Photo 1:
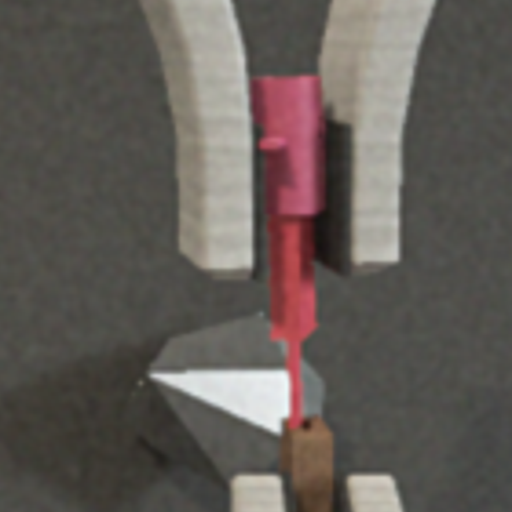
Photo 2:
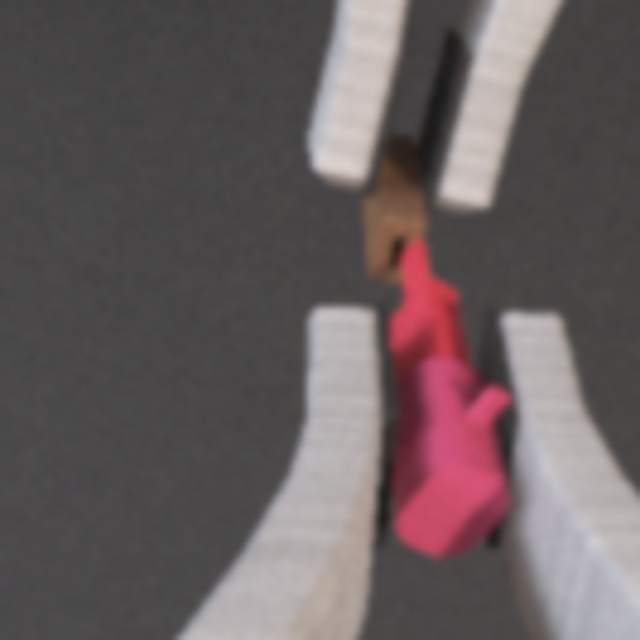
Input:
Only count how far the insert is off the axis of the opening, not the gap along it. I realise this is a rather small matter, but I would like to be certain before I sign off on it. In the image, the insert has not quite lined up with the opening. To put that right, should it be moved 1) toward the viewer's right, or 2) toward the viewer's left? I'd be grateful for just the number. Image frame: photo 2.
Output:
2
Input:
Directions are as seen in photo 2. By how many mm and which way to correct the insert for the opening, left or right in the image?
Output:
1.7 mm left
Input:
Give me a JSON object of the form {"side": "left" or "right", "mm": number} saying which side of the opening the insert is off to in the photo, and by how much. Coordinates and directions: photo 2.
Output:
{"side": "right", "mm": 1.7}
